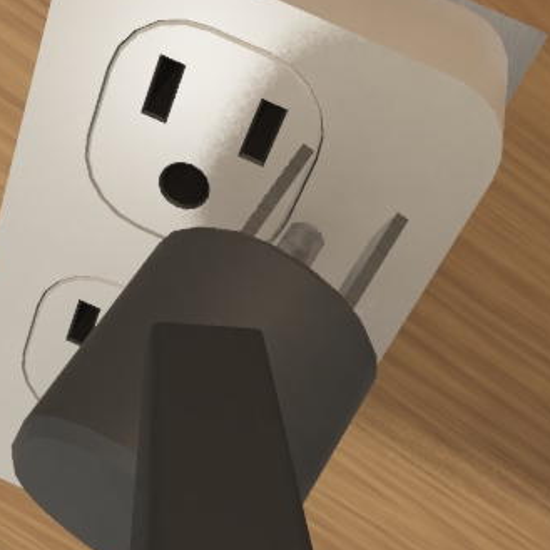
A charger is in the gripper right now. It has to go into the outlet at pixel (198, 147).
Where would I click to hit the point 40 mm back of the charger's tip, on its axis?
[141, 490]
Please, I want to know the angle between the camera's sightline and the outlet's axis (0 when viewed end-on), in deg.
31 deg
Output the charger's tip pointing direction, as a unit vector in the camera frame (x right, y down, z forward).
[0.52, -0.73, 0.43]
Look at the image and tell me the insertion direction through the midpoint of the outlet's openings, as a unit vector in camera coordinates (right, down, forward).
[0.28, -0.57, 0.77]
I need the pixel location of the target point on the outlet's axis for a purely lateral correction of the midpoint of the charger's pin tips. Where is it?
[191, 160]
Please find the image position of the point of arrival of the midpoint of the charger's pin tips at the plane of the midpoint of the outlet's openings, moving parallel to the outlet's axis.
[332, 198]
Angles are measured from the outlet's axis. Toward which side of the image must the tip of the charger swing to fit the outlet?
Left
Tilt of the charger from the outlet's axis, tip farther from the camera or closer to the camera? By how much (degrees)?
Closer, 25 deg
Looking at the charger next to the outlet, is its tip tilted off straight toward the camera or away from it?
Its tip is tilted off toward the camera.
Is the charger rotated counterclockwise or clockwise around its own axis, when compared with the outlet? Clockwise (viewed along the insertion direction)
Clockwise
